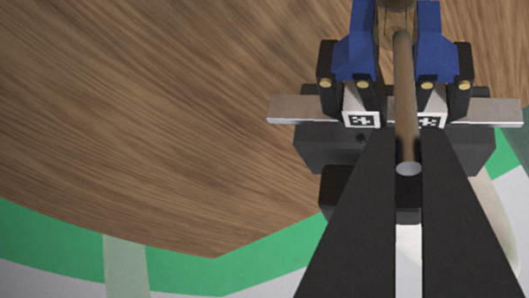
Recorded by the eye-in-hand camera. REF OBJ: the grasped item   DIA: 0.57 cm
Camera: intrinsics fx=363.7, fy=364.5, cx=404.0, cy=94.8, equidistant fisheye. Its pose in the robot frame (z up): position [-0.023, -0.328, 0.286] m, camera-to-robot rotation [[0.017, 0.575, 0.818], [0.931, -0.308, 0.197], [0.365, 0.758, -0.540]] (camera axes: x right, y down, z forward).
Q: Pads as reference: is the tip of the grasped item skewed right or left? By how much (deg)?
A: 2° left
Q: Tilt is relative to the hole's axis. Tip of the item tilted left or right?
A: Left
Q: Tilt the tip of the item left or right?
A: Right
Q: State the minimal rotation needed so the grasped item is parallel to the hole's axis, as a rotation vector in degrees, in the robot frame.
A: [2, 6, 2]
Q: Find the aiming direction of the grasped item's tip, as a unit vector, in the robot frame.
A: [0.16, 0.32, -0.93]
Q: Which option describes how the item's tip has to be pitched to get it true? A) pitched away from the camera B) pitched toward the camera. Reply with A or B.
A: B
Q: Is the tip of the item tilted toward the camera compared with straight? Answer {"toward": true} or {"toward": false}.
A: {"toward": false}
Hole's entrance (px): [395, 35]
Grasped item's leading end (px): [401, 37]
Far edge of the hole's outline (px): [395, 43]
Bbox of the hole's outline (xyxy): [383, 26, 406, 43]
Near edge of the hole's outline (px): [395, 26]
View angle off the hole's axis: 42°
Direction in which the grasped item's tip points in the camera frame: [-0.04, -0.71, 0.70]
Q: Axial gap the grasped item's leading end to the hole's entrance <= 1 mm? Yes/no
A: Yes
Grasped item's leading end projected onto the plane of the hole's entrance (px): [401, 35]
